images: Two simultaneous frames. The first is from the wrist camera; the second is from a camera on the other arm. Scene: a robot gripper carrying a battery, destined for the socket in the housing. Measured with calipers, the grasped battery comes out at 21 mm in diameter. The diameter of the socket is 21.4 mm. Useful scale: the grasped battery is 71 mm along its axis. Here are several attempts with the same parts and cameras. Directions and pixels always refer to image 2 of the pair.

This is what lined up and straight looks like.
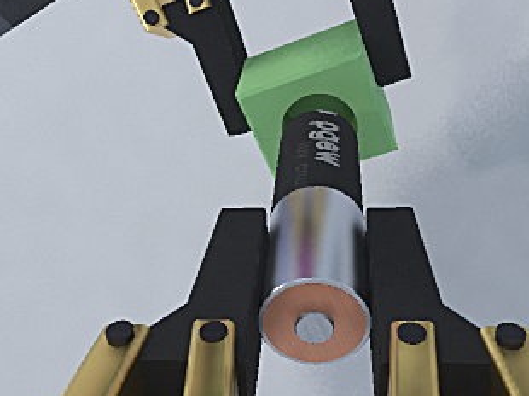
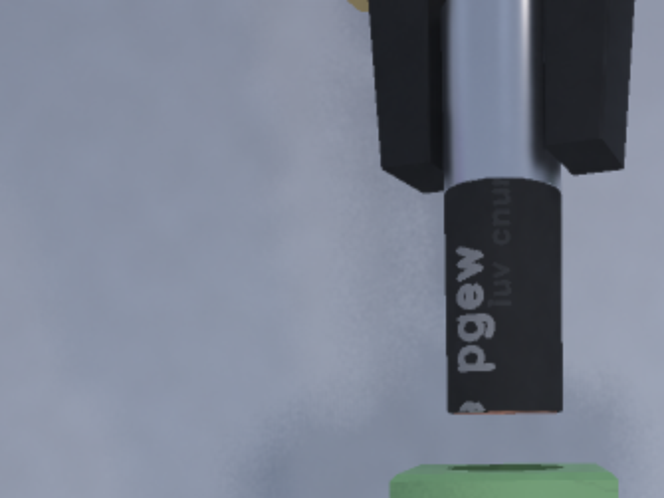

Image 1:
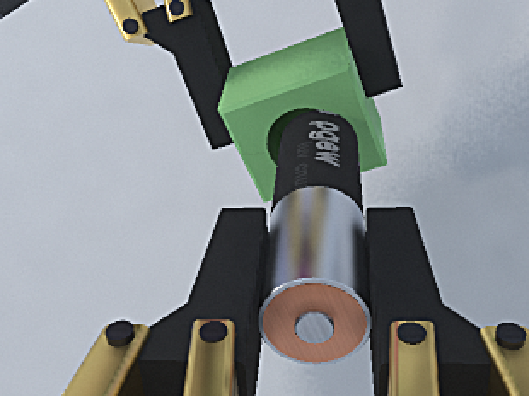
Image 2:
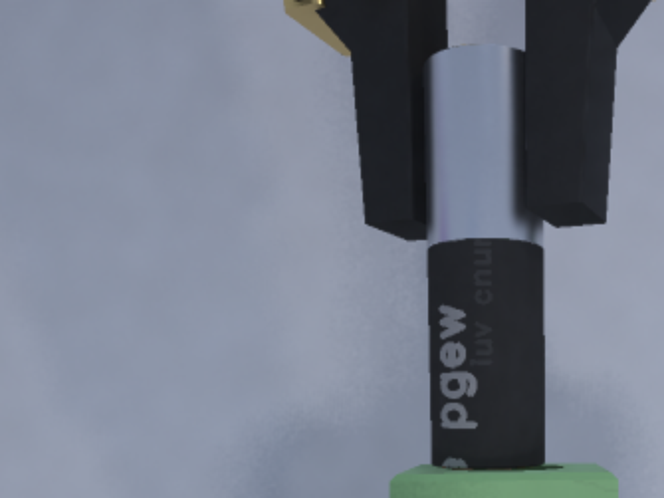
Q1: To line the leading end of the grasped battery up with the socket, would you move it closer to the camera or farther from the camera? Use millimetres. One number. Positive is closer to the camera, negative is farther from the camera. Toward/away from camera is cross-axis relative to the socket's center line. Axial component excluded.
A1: 1.5
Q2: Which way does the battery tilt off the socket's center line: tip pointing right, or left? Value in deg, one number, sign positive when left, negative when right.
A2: -0.1
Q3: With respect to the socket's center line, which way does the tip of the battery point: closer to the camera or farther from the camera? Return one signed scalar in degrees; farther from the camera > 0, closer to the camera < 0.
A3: 1.4
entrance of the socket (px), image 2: [505, 467]
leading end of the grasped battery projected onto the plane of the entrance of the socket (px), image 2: [488, 467]
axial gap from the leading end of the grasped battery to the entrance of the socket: 0.4 mm
